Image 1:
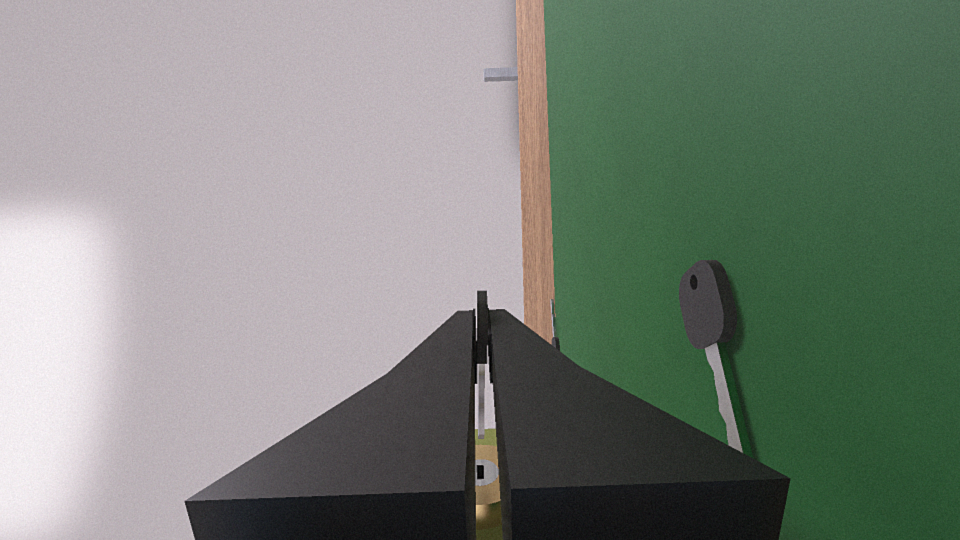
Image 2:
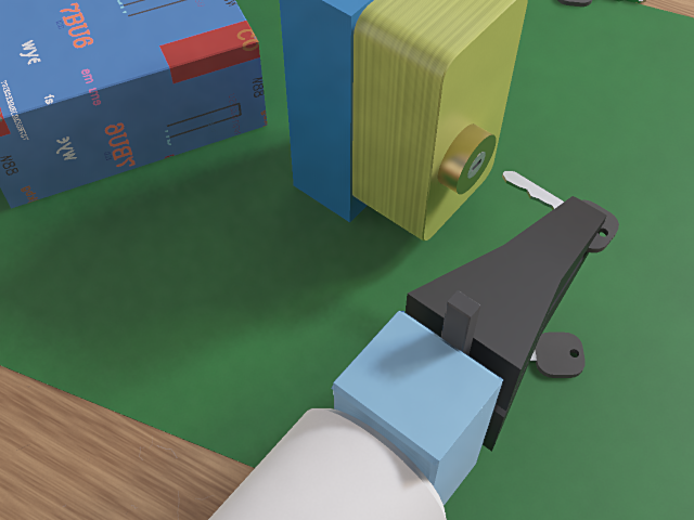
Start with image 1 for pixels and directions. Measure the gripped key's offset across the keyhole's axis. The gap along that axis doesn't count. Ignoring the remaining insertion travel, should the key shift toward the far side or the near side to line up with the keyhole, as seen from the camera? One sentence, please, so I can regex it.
It should shift toward the near side.

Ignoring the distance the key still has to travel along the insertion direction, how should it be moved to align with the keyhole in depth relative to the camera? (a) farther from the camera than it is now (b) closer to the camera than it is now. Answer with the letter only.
b

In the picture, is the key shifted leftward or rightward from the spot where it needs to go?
It's shifted rightward.

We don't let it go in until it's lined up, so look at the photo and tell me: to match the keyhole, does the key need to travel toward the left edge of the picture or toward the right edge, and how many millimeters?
Toward the left edge, 1 mm

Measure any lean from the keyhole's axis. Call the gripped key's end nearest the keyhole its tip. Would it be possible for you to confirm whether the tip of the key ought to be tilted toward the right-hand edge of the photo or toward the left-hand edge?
It ought to be tilted toward the right-hand edge.
